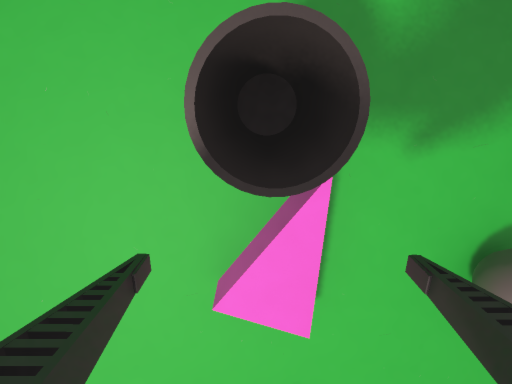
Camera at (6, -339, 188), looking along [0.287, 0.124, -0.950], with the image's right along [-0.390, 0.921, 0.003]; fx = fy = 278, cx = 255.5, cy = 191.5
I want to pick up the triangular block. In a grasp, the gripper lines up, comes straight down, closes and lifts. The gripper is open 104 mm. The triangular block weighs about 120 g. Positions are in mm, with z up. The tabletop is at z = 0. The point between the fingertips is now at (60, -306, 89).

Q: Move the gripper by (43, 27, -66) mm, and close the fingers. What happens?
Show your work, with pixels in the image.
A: Open fingertips: (205, 271) and (356, 272)
Their height above the table: 23 mm
Way in: clear.
The fingers overlap it by 9 mm from their tips.
Width at the pads: 53 mm
Once gripped, the pads press on it about 15° from head-on.
Weight: about 120 g
Center of mass: (280, 265), 5 mm horizontally from the middle of where it's gripped
The pads can hold that.
Answer: It's held firmly, and lifts cleanly.

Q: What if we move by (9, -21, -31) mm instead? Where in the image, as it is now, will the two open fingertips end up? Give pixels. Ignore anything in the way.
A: (128, 228) and (331, 229)

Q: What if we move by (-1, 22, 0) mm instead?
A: (202, 278) and (452, 279)
